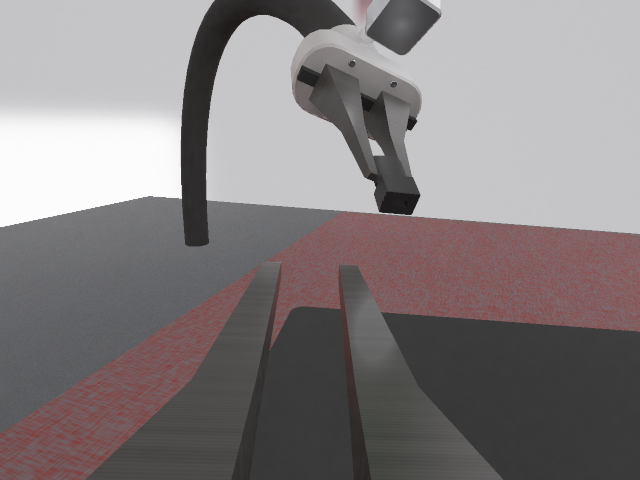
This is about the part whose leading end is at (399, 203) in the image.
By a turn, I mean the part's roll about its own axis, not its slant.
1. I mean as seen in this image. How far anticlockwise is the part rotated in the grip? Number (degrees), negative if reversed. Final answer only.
+16
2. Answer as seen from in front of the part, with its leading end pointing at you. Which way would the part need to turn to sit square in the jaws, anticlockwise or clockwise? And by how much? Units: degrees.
16° clockwise
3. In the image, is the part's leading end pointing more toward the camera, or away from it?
Toward
